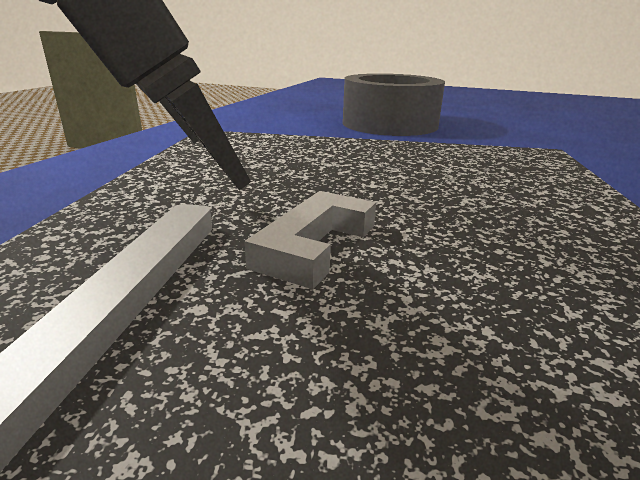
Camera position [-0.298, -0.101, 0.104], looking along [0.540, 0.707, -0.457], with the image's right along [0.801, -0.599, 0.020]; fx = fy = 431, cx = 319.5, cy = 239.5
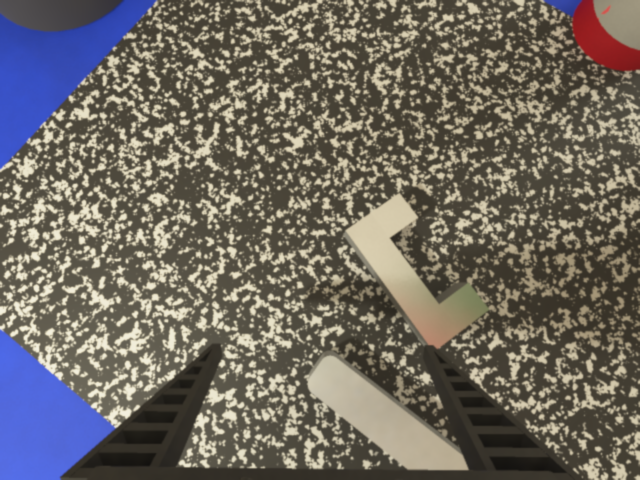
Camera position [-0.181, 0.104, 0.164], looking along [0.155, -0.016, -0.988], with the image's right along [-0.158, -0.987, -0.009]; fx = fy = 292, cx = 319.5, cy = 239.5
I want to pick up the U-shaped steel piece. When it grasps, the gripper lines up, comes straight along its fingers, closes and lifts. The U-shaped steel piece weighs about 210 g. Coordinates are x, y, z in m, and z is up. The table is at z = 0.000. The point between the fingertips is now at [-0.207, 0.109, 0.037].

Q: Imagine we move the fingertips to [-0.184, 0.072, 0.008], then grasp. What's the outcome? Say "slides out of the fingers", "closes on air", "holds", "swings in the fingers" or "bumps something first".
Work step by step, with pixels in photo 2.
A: Open fingertips: [303, 280] and [462, 281]
Their height above the table: 0.008 m
Way in: a finger hits the U-shaped steel piece at [469, 296].
Answer: bumps something first

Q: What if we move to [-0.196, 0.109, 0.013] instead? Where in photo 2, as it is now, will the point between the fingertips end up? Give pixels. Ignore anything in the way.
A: [318, 317]

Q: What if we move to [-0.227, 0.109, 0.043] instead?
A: [330, 405]

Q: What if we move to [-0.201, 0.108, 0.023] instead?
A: [322, 330]

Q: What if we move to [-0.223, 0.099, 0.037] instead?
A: [352, 384]

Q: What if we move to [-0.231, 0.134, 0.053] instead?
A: [262, 443]
